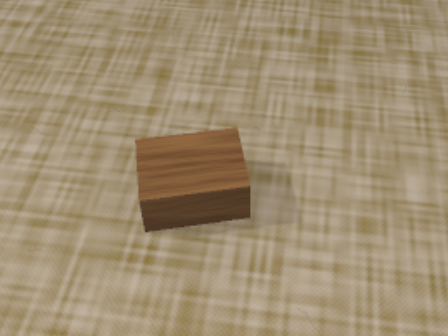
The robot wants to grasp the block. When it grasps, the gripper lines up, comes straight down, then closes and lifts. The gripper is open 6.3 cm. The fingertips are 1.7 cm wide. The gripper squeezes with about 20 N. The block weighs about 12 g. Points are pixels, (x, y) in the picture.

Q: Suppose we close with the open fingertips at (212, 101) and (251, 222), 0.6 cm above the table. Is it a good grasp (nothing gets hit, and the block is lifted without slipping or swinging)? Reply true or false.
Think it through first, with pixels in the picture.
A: Way in: clear.
The fingers overlap it by 1.3 cm from their tips.
Width at the pads: 2.9 cm
Once gripped, the pads press on it head-on.
Weight: about 12 g
Center of mass: (192, 178), 1.6 cm horizontally from the middle of where it's gripped
The pads can hold that.
Answer: true
